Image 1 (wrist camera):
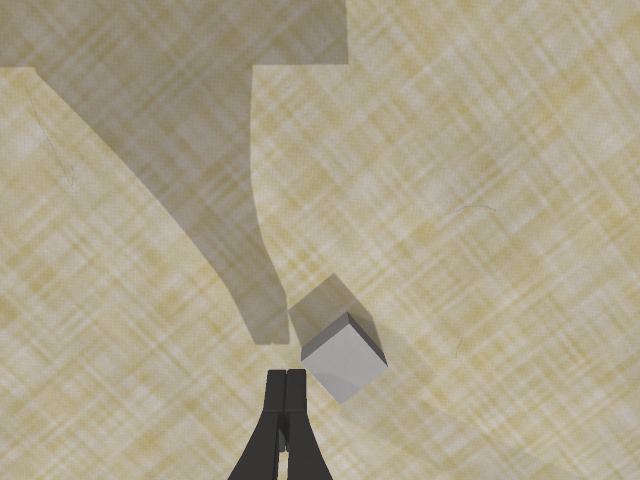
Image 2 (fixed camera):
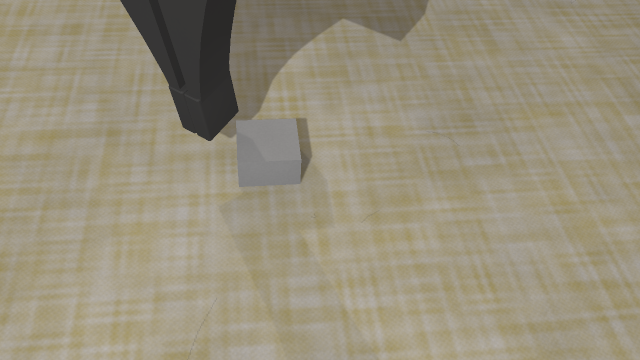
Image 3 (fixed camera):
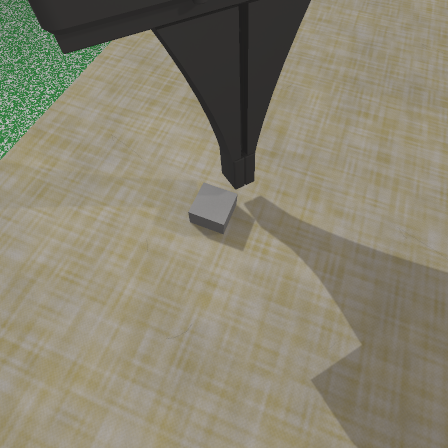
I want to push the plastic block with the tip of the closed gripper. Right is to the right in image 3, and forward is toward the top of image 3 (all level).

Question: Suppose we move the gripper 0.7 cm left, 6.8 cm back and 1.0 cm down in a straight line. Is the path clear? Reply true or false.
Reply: false
